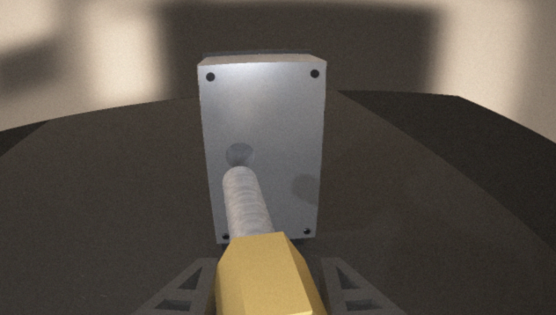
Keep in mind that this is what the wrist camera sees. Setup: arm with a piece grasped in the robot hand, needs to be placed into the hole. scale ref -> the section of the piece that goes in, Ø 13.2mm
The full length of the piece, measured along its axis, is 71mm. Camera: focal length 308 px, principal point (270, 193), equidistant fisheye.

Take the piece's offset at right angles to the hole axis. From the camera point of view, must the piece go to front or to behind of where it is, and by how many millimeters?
To behind, 1.8 mm
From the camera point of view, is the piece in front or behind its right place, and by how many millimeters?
In front, 1.8 mm
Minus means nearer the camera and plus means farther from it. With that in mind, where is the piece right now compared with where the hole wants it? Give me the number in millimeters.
-1.8 mm
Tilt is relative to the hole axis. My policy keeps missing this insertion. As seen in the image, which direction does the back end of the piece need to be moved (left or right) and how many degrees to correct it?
Left, 6 degrees
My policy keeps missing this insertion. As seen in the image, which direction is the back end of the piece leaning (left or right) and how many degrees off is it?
Right, 6 degrees
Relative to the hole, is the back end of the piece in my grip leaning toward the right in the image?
Yes
